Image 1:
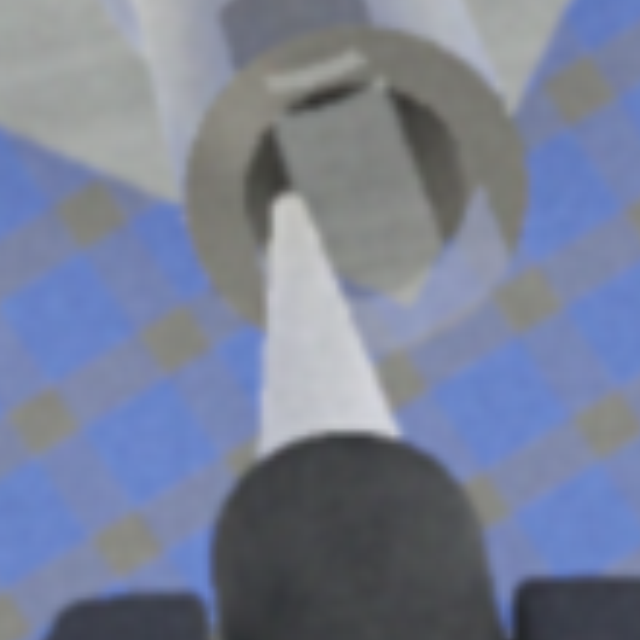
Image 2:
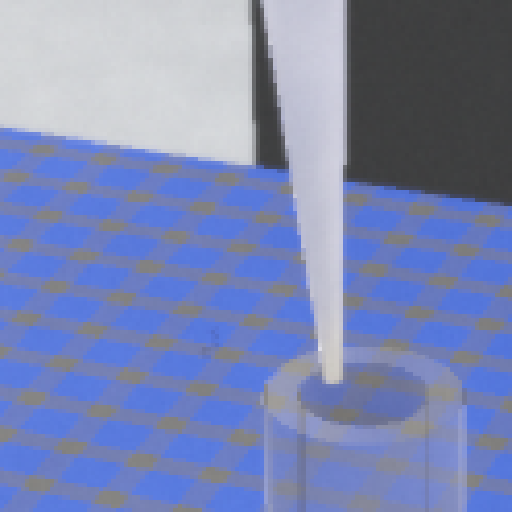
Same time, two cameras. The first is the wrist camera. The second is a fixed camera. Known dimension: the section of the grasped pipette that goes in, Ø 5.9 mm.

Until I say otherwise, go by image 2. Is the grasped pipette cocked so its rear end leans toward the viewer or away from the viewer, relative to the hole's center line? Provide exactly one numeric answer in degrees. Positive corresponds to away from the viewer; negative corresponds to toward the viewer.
0
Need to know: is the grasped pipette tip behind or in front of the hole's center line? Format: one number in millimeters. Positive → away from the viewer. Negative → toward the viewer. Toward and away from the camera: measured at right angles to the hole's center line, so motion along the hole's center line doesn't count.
1.7
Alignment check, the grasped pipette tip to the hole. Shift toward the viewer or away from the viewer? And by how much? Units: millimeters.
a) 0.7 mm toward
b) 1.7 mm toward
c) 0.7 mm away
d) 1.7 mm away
b
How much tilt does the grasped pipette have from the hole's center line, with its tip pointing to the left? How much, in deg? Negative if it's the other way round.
-3
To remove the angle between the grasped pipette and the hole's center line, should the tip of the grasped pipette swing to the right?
no
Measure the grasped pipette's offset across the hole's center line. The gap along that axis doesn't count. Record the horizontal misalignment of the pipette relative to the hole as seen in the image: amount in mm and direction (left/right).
2.0 mm left
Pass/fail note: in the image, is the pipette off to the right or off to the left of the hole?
Off to the left
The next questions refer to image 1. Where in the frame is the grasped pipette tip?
[289, 209]
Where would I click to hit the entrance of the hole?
[356, 192]
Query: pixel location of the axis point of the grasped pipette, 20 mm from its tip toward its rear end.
[321, 406]
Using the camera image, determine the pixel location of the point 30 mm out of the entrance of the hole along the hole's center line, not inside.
[444, 459]
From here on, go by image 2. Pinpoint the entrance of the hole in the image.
[363, 394]
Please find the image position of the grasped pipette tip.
[332, 379]
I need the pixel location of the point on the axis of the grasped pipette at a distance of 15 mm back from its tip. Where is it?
[317, 176]
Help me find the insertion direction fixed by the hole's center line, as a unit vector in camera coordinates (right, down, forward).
[0.04, 0.93, 0.37]
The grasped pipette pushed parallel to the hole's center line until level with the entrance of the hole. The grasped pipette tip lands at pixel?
[332, 381]
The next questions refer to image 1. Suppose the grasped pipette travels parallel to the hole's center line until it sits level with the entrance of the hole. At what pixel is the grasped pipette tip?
[288, 208]
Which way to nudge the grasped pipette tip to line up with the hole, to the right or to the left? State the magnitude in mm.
right, 2.6 mm
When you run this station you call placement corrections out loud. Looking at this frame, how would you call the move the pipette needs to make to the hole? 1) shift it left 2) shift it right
2
